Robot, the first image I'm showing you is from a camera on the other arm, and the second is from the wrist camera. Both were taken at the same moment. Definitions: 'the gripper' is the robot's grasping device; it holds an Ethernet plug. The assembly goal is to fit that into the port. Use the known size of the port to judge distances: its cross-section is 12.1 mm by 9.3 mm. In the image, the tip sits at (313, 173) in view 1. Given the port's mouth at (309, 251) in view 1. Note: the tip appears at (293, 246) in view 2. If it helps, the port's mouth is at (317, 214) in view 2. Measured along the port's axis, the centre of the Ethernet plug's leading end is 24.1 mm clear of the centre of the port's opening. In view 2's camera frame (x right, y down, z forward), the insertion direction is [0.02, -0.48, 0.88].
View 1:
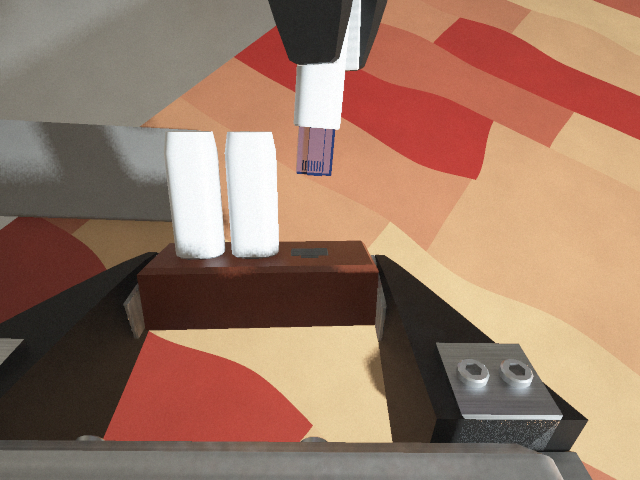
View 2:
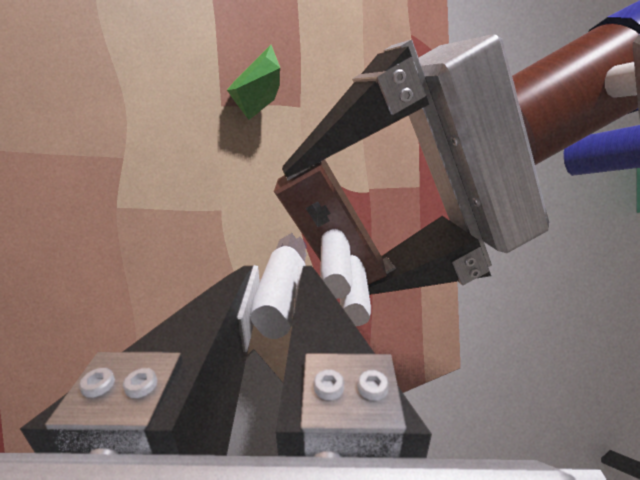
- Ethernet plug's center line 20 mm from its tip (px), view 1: (317, 111)
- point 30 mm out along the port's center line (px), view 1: (309, 159)
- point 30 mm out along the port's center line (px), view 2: (316, 245)
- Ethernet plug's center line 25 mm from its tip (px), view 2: (284, 275)
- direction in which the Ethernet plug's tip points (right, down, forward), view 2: [0.07, -0.43, 0.90]
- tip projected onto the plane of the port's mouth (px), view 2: (297, 221)
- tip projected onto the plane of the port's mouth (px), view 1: (313, 241)
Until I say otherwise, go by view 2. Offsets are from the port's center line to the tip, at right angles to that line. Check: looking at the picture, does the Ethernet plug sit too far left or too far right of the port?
Too far left
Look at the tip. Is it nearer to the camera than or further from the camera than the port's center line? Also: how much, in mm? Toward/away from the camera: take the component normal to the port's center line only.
5.2 mm further
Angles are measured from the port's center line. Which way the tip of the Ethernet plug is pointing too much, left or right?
It points too much to the right.
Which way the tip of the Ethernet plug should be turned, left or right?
It should be turned to the left.
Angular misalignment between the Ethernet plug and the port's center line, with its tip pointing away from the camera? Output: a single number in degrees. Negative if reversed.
3
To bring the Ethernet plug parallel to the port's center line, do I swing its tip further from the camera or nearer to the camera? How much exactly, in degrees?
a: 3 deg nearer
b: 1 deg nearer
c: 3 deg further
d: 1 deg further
a
